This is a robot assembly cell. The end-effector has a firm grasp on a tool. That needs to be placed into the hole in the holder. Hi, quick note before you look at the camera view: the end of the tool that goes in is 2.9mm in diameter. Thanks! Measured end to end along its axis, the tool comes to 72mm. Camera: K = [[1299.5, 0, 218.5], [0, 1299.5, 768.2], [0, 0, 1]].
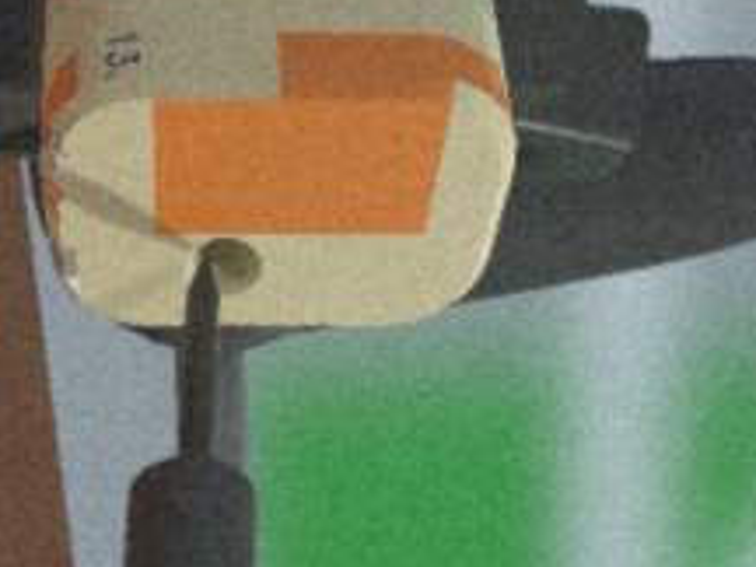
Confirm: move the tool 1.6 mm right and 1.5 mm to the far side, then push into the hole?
No. Swing the tool's tail end 3.5 deg right, pivoting on its tip. Then make that move, and guide it straight in.
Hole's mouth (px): (224, 267)
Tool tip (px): (204, 256)
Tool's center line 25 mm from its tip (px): (192, 495)
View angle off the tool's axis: 44.0 deg
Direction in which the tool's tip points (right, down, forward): [0.03, -0.91, 0.41]

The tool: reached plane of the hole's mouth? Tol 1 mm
Yes
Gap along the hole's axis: 0.2 mm
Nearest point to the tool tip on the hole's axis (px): (224, 268)
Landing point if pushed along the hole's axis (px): (204, 254)
